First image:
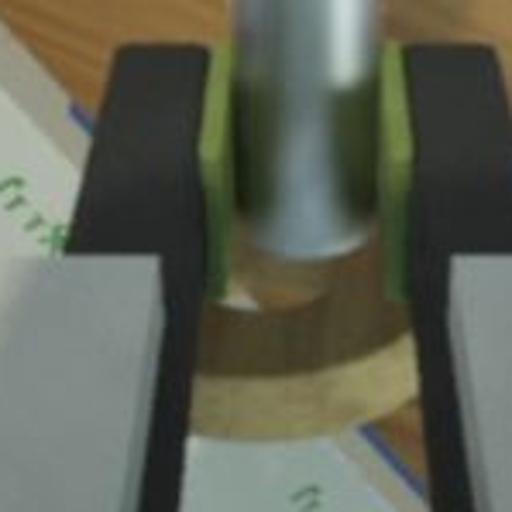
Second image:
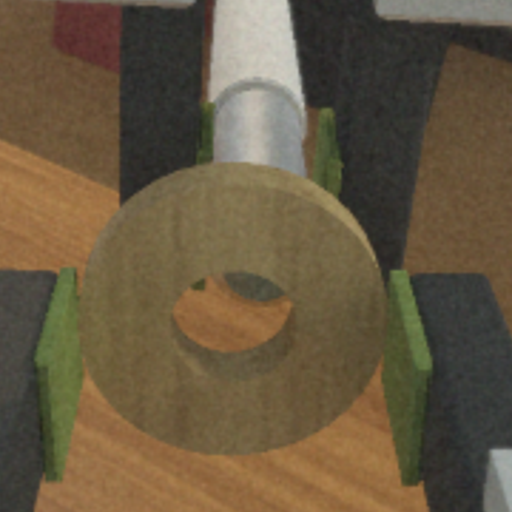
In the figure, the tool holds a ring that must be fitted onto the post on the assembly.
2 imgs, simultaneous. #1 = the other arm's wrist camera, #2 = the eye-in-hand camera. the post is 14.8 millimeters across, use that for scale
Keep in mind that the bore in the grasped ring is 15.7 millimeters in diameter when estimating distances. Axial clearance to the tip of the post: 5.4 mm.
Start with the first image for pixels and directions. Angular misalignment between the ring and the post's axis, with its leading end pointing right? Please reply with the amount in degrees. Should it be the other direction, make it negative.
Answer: -2
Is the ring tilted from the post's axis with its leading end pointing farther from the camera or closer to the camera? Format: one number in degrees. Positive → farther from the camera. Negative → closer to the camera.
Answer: 1
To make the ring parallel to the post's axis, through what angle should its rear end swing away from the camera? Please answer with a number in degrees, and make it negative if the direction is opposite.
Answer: 1
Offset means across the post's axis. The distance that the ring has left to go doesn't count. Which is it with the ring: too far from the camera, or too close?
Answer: Too far from the camera, 2 mm.
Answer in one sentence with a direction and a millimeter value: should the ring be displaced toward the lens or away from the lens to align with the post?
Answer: It should be displaced 2 mm toward the lens.
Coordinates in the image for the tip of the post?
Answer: (305, 235)
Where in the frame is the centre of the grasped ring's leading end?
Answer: (268, 268)
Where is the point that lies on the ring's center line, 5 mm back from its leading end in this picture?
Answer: (271, 308)
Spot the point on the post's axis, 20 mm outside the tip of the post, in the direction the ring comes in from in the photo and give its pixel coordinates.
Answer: (305, 394)
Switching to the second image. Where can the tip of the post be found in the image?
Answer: (262, 265)
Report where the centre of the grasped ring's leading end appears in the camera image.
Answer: (231, 299)
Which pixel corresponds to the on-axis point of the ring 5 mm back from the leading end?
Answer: (232, 318)
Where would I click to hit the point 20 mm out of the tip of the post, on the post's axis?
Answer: (265, 343)
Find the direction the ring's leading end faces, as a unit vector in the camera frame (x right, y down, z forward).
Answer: [-0.03, -0.43, 0.90]
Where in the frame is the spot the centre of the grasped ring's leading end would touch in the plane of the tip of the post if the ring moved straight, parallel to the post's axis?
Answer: (231, 279)
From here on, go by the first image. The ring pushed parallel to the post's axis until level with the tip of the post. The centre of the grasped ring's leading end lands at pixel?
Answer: (268, 223)
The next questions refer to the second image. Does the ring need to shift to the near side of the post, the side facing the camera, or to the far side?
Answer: near
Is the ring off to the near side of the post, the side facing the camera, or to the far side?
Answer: far
